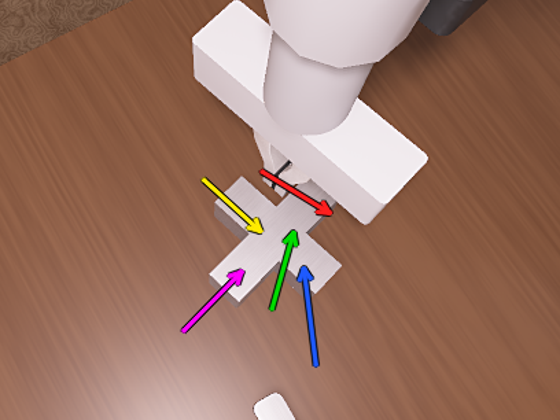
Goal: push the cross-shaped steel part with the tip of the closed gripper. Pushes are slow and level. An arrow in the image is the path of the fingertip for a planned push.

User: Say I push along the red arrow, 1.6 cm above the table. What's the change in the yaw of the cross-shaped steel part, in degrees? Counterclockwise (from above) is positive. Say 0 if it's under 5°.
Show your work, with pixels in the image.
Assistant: The push goes from [261, 171] to [329, 213].
In the image, it goes mostly right.
The center of mass is at [275, 239].
The push's line passes above the center of mass.
Pushing right, above the center of mass, turns it clockwise.
Answer: -37
